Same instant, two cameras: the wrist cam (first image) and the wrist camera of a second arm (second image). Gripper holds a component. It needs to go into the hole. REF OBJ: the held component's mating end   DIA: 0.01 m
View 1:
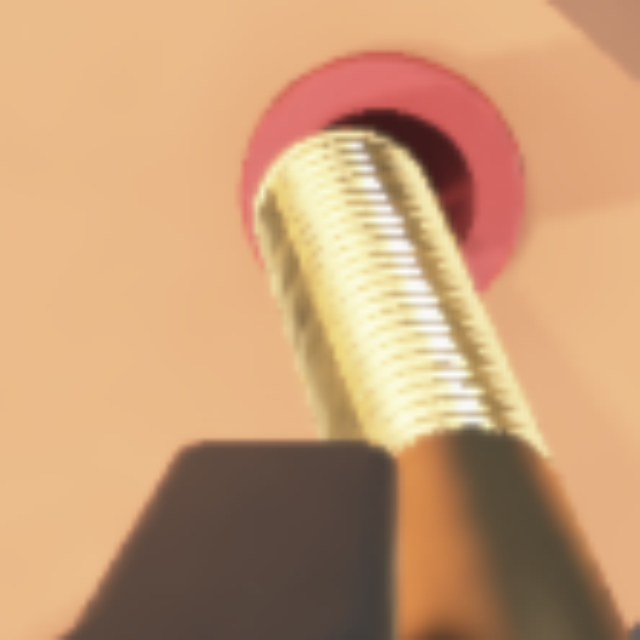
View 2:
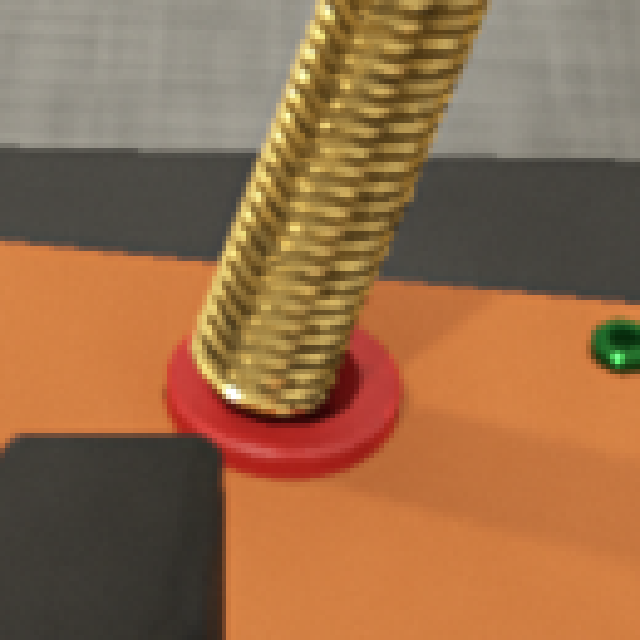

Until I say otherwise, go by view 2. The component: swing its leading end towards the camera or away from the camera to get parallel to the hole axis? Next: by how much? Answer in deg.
1° away
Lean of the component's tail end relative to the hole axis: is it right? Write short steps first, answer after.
Leading end at [260, 365]
20 mm back along its center line: [352, 132]
If it were straight, that would be at [276, 121]
The difference has a component of 76.8 px right
At about 16.09 px/mm, that's 76.8 / 16.09 = 4.8 mm
Its tail end leans asin(4.8 / 20) = 14° that way, so its leading end points left
=> yes
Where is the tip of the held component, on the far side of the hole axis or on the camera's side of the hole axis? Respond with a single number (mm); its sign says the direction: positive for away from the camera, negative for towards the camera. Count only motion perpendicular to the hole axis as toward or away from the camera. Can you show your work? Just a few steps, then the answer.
View 2: leading end at [260, 365], hole at [284, 375]
View 1: leading end at [341, 208], hole at [381, 199]
Let g be the gap along the axis, d the offset away from view 2's camera, and s the offset to the right in view 2
s ≈ -1.7 mm
In view 2 it looks 0.5 mm out along the axis: 0.76 g + 0.65 d = 0.5
In view 1 it looks 0.8 mm out along the axis: 0.27 g - 0.81 d + 0.52 s = 0.8
Solving: g = 1.9 mm, d = -1.4 mm
=> -1.4
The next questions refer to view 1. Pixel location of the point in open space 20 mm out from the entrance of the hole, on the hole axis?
[369, 306]
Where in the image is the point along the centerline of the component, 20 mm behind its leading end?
[402, 370]
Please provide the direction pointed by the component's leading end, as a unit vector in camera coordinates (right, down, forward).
[-0.19, -0.44, 0.88]
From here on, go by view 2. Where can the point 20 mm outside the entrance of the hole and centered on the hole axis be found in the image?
[302, 134]
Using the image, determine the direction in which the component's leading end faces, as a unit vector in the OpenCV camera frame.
[-0.31, 0.73, 0.61]
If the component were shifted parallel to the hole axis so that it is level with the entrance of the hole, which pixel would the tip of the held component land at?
[258, 386]
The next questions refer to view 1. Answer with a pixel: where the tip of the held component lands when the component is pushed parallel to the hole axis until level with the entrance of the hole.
[342, 199]
